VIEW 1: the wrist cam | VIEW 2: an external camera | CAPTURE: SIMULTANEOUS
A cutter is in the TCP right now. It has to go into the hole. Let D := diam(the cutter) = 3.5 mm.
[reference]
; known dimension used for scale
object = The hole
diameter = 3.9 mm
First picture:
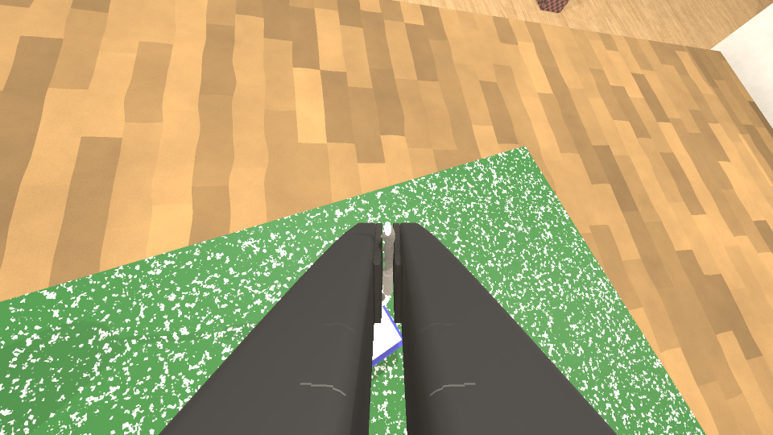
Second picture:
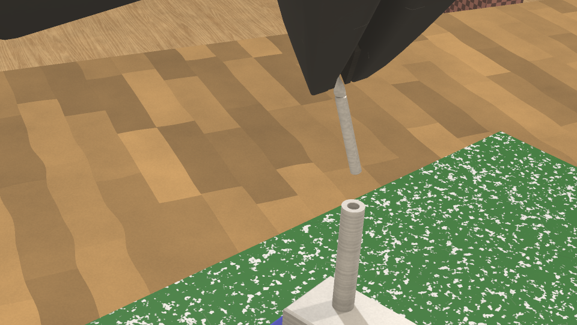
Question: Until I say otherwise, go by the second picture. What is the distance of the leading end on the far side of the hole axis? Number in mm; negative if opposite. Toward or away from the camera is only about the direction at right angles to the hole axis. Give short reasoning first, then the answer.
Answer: The second picture: leading end at (356, 172), hole at (353, 205)
The first picture: leading end at (387, 291), hole at (380, 296)
Let g be the gap along the axis, d the offset away from the second picture's camera, and s the offset to the right in the second picture
s ≈ -0.2 mm
In the second picture it looks 10.3 mm out along the axis: 0.84 g + 0.55 d = 10.3
In the first picture it looks 3.5 mm out along the axis: 0.29 g + 0.82 d + 0.49 s = 3.5
Solving: g = 12.2 mm, d = 0.1 mm
Answer: 0.1
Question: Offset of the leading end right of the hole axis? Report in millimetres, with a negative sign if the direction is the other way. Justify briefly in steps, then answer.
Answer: Leading end at (356, 172), hole at (353, 205)
Gap along the axis ≈ 12.3 mm
Pushed straight in, it lands at (352, 205)
Its miss has a component of 0.6 px left
Scale that way ≈ 3.19 px/mm
Offset = 0.6 / 3.19 = 0.2 mm
Answer: -0.2
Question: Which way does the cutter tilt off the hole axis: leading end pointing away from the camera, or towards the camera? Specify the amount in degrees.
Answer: 3° away
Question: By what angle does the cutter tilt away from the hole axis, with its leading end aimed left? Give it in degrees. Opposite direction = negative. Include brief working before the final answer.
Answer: Leading end at (356, 172)
20 mm back along its center line: (344, 116)
If it were straight, that would be at (362, 114)
The difference has a component of 17.2 px left
At about 3.4 px/mm, that's 17.2 / 3.4 = 5.1 mm
Its back end leans asin(5.1 / 20) = 15° that way, so its leading end points right
Answer: -15
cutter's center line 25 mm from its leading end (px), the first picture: (387, 272)
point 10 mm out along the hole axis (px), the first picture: (386, 292)
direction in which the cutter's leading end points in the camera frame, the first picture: [0.00, 0.44, 0.90]
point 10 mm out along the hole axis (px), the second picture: (356, 178)
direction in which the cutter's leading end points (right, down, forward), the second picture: [0.21, 0.83, 0.52]
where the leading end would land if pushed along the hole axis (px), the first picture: (380, 296)
